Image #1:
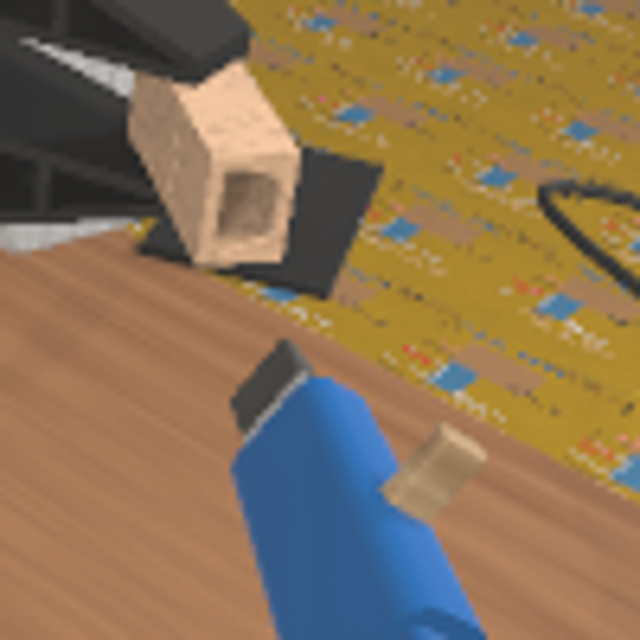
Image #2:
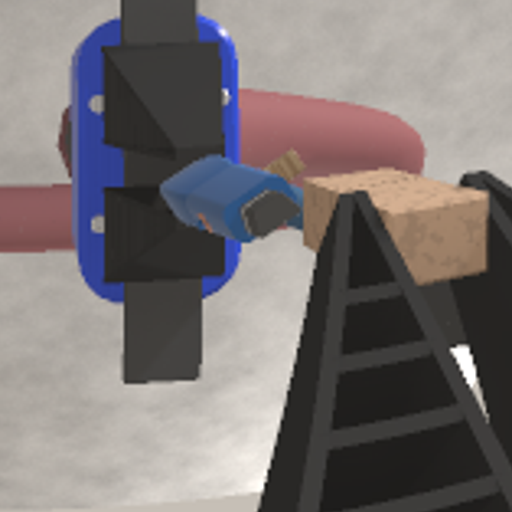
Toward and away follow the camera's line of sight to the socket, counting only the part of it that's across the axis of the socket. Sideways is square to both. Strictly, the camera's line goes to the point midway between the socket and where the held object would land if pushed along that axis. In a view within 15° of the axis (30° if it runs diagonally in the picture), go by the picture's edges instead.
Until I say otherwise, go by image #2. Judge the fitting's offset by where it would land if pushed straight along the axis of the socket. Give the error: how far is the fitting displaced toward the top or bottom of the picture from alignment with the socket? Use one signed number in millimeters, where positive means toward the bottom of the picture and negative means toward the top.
+5 mm
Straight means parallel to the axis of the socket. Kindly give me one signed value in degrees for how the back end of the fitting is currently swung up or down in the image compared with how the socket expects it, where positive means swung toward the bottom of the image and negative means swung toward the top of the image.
+3°
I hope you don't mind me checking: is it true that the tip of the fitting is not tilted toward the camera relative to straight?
No
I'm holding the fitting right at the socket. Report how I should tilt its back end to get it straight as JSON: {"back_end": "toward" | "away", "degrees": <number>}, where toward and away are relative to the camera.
{"back_end": "toward", "degrees": 5}
